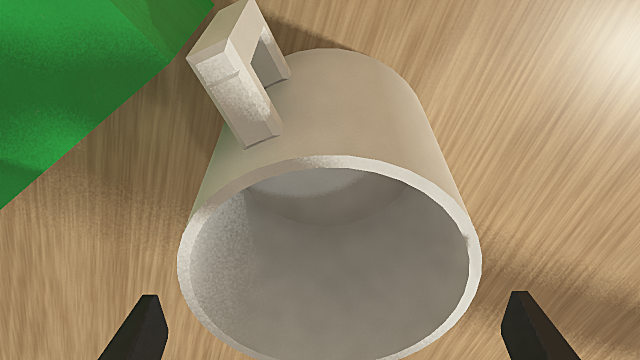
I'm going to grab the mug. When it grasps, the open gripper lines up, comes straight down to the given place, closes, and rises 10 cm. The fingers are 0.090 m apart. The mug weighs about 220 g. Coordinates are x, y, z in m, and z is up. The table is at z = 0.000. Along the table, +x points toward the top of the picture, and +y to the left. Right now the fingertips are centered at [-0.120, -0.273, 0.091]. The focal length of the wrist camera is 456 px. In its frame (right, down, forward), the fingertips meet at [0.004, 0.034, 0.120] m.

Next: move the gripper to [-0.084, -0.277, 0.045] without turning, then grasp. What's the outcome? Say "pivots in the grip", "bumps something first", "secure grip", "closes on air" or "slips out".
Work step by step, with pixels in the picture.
Open fingertips: [195, 108] and [493, 104]
Their height above the table: 0.045 m
Way in: clear.
The fingers overlap it by 0.034 m from their tips.
Width at the pads: 0.053 m
Once gripped, the pads press on it head-on.
Weight: about 220 g
Center of mass: [320, 179], 0.034 m horizontally from the middle of where it's gripped
The pads can hold that.
Answer: secure grip

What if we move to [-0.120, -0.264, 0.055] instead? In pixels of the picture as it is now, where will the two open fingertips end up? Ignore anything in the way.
[166, 224] and [440, 221]
